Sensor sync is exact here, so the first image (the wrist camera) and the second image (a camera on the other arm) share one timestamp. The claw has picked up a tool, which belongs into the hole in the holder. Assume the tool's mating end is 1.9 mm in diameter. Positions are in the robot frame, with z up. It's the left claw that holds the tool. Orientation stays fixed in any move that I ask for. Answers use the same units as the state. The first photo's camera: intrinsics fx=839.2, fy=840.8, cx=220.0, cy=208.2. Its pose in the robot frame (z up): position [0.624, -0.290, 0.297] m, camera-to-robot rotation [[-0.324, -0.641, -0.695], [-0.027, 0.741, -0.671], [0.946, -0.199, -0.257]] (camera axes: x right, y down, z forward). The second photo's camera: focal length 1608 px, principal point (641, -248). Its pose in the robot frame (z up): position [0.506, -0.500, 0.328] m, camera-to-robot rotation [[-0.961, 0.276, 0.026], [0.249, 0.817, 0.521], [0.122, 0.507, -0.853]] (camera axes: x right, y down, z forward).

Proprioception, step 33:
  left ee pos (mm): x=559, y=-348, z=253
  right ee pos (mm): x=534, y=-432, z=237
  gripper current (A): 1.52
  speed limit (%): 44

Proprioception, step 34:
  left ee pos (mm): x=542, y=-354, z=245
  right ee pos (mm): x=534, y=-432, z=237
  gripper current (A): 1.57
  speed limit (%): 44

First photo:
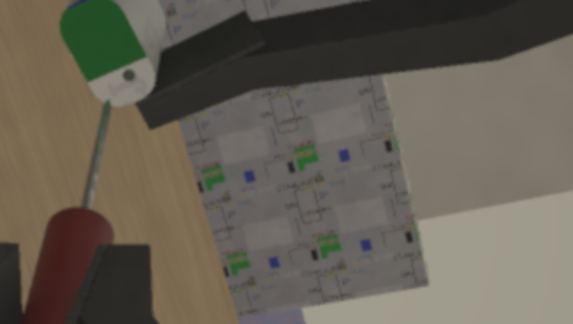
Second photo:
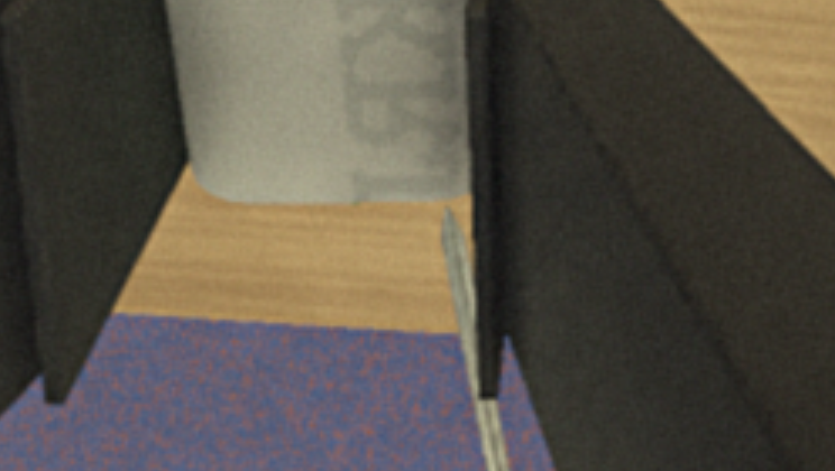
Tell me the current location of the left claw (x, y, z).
x=542, y=-354, z=245
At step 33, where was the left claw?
x=559, y=-348, z=253
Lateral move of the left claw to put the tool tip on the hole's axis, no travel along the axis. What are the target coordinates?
x=542, y=-354, z=248
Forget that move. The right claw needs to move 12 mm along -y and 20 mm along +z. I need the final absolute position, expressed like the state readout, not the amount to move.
x=534, y=-444, z=257
